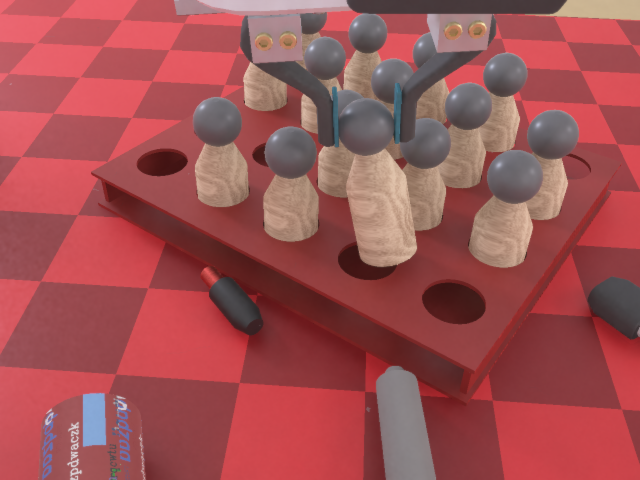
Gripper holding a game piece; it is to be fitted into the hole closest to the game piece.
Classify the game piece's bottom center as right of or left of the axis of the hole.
Right
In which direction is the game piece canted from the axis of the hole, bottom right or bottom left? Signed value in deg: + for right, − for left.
14
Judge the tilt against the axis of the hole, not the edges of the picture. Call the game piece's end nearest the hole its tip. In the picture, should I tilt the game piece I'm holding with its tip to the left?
Yes
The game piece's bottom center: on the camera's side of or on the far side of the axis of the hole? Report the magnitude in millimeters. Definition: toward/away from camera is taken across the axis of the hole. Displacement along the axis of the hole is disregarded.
Far side, 1 mm
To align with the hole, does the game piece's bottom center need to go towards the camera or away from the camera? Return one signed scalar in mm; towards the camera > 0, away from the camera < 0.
1
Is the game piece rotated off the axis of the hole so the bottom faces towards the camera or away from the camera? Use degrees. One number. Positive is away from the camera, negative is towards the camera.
-8
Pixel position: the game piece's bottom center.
[388, 251]
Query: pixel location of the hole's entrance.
[367, 259]
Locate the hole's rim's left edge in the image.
[337, 256]
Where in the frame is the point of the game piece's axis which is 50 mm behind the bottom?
[369, 145]
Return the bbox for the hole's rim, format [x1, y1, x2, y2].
[337, 240, 397, 280]
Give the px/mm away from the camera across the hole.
1.5
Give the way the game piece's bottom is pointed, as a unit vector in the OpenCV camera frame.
[0.20, 0.85, 0.49]
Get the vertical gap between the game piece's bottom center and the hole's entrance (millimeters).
5 mm
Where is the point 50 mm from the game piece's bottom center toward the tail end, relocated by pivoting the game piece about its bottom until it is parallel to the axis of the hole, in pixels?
[399, 153]
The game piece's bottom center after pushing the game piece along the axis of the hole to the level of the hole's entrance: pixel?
[387, 260]
